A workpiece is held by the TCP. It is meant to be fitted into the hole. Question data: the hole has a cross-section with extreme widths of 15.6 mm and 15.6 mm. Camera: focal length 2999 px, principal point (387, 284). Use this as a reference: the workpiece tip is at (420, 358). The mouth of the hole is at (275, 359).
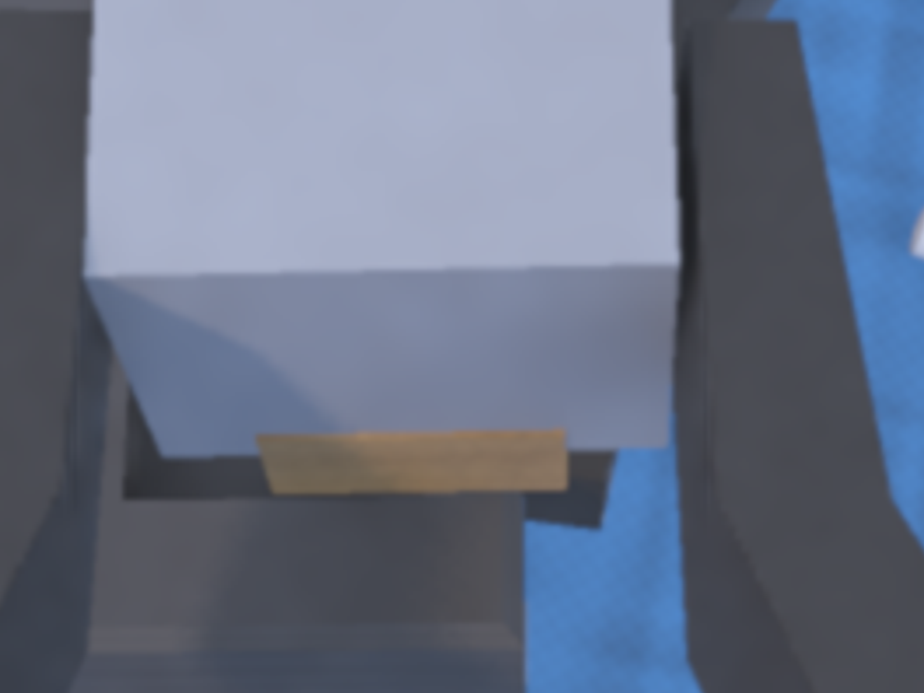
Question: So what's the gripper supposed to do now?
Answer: Tilt the workpiece's back end 3 degrees farther from the camera, pivoting on its tip. Shift the workpiece 7.3 mm left and 4.5 mm farther from the camera. Then guide it straight in.
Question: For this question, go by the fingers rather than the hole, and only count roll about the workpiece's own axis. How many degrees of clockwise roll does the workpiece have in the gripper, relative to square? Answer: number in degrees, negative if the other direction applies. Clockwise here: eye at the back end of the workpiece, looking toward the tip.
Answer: -1
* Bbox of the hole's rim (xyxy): [122, 223, 424, 500]
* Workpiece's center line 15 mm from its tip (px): (401, 244)
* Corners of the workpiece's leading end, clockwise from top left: (287, 234), (555, 228), (559, 486), (282, 491)
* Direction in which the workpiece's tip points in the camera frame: [0.07, 0.36, 0.93]
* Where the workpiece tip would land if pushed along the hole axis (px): (427, 415)
